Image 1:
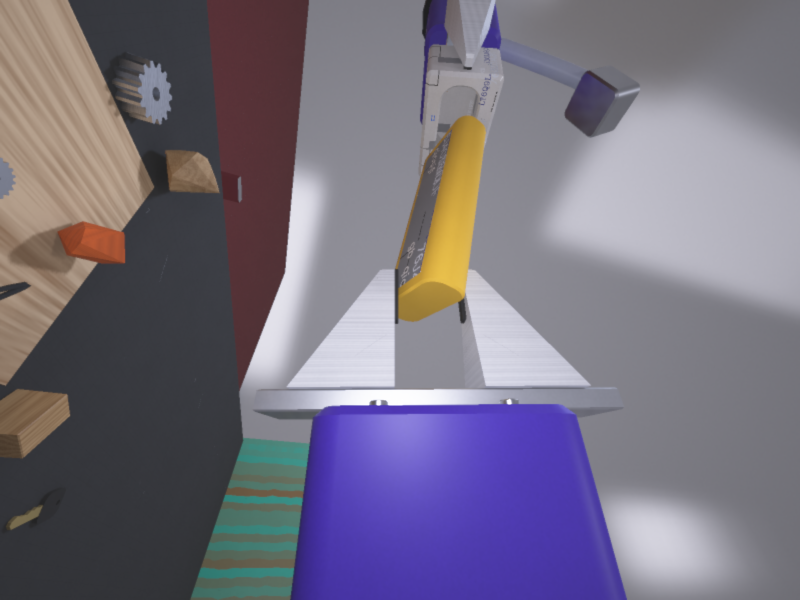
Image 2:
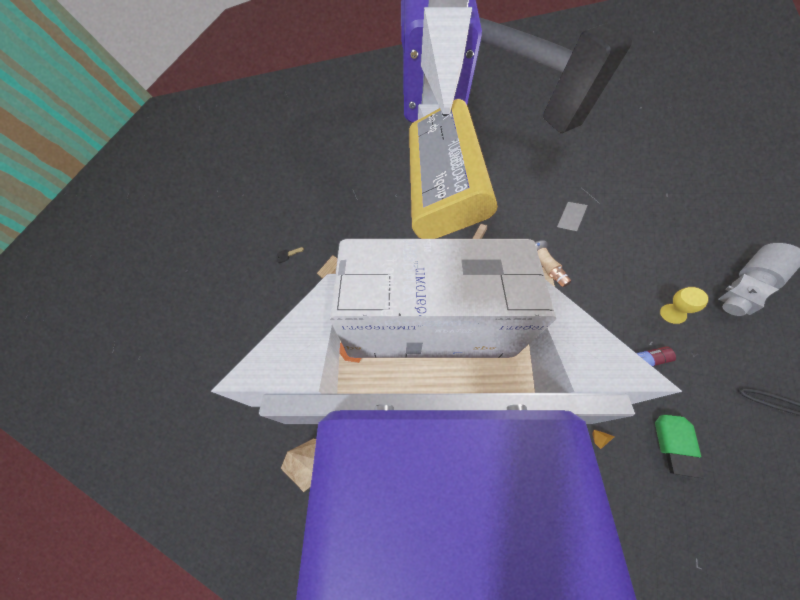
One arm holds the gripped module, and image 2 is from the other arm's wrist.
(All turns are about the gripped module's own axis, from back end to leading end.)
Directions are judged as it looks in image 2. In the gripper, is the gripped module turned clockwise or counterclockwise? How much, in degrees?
counterclockwise, 29 degrees
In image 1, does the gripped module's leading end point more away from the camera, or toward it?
away
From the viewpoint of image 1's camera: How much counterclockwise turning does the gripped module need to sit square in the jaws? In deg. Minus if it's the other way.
+29
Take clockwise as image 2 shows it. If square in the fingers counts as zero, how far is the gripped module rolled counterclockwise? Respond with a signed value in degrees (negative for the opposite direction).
+29
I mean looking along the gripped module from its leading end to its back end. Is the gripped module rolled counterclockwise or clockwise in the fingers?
counterclockwise
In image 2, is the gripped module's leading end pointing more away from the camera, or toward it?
toward
